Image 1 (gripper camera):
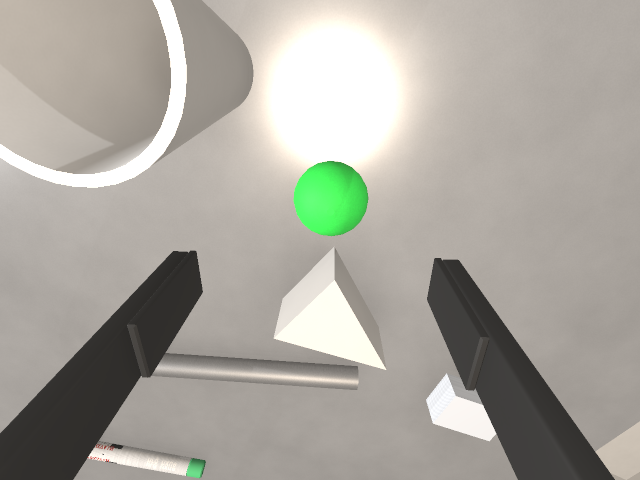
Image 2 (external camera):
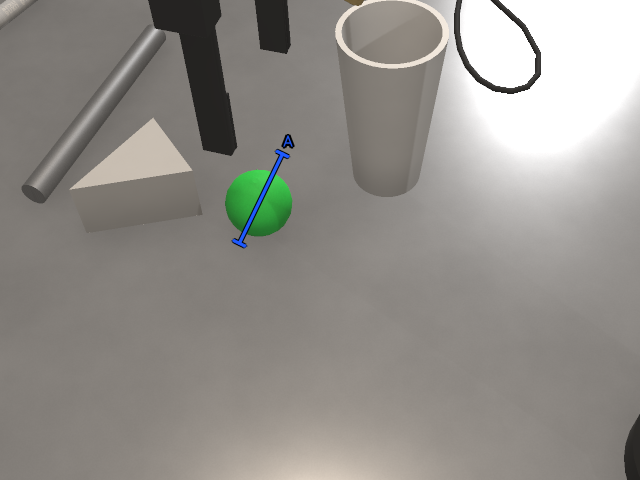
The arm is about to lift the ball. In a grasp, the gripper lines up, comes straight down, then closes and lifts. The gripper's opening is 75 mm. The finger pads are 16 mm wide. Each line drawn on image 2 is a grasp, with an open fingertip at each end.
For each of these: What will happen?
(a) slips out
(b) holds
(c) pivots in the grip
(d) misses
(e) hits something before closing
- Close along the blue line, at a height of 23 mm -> b
